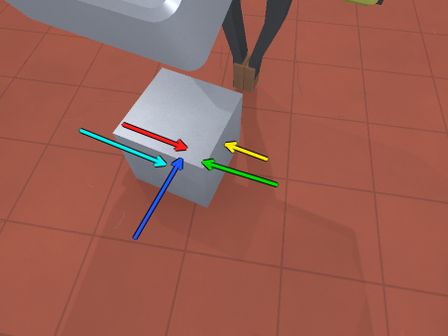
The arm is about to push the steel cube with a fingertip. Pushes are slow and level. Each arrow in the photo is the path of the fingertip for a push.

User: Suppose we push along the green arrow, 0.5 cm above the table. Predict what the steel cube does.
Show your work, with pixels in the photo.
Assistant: The push goes from (276, 184) to (204, 162).
In the photo, it goes mostly left.
The center of mass is at (185, 139). Projected to the push's height, it's at (188, 156).
The push's line passes through the center of mass.
Pushing left, through the center of mass, slides it with almost no turn.
Answer: It slides along with almost no turn.
